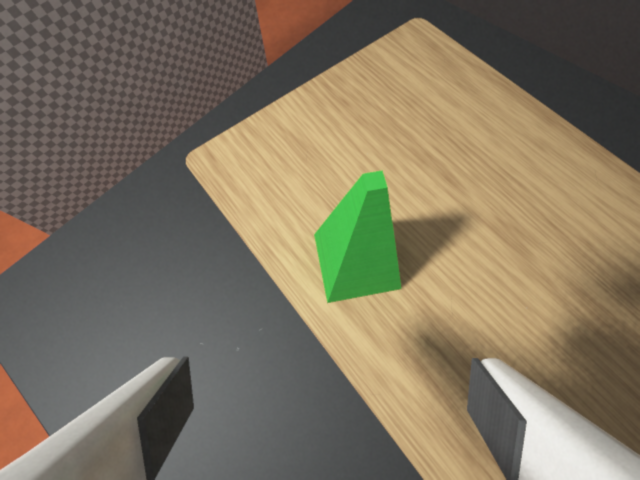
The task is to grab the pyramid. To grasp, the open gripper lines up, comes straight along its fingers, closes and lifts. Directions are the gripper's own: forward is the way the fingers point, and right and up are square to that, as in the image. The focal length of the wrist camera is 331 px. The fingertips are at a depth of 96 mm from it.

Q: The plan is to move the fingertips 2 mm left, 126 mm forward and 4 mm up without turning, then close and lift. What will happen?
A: A finger hits the pyramid on the way in.

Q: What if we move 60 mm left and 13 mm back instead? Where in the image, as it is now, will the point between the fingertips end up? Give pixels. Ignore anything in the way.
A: (94, 415)

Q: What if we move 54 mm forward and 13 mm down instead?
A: (328, 332)

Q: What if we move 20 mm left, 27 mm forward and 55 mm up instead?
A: (267, 185)
